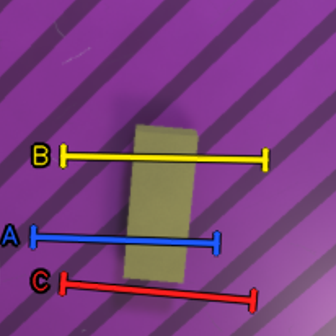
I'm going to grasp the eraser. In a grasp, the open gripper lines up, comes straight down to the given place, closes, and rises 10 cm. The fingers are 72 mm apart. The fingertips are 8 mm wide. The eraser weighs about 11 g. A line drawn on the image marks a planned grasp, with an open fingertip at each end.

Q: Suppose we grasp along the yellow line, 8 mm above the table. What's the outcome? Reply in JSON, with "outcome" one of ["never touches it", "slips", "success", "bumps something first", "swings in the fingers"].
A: {"outcome": "success"}
